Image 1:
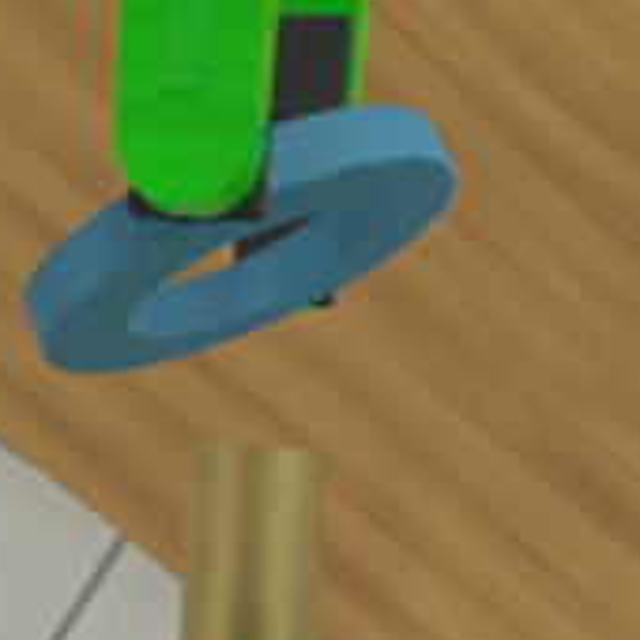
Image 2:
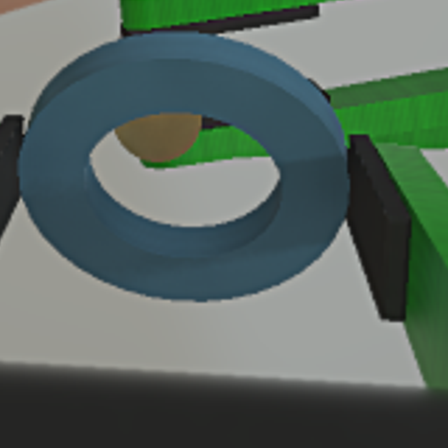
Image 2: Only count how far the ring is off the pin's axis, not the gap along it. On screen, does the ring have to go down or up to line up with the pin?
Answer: Up

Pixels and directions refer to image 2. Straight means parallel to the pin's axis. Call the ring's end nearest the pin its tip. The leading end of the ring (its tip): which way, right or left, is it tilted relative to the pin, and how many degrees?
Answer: Right, 3°

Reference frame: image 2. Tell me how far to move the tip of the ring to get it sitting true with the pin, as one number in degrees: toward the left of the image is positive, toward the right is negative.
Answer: 3°

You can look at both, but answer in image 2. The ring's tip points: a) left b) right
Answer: b

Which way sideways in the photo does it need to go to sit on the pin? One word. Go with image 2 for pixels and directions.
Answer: left

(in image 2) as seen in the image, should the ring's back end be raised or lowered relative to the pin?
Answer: it should be raised.

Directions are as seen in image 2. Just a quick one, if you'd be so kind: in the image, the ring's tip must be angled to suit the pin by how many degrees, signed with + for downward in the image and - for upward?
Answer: +27°

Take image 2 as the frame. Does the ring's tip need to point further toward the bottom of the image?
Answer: Yes
